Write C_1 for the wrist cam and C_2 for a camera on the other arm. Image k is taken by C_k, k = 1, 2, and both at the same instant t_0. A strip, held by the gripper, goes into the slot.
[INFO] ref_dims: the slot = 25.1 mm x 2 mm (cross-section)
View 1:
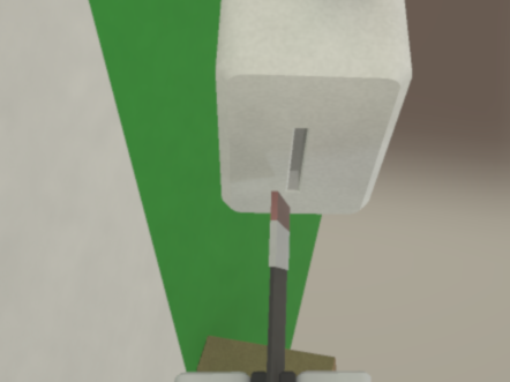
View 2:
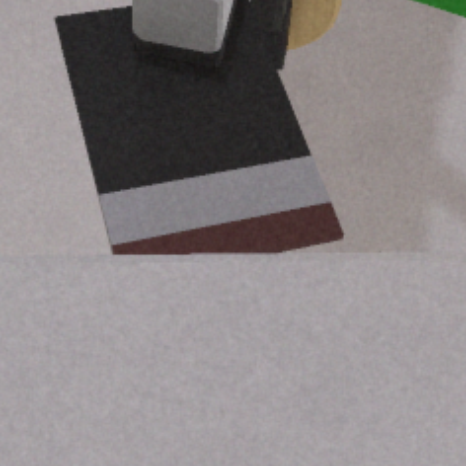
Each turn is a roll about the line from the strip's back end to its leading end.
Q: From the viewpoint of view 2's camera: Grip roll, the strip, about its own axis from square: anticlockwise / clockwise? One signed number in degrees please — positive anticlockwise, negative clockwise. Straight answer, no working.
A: -5.2

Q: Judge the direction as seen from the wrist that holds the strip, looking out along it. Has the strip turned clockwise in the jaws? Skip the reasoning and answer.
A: No

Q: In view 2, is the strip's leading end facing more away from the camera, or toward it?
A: Toward

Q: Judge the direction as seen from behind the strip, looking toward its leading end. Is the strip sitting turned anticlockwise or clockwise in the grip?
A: Anticlockwise
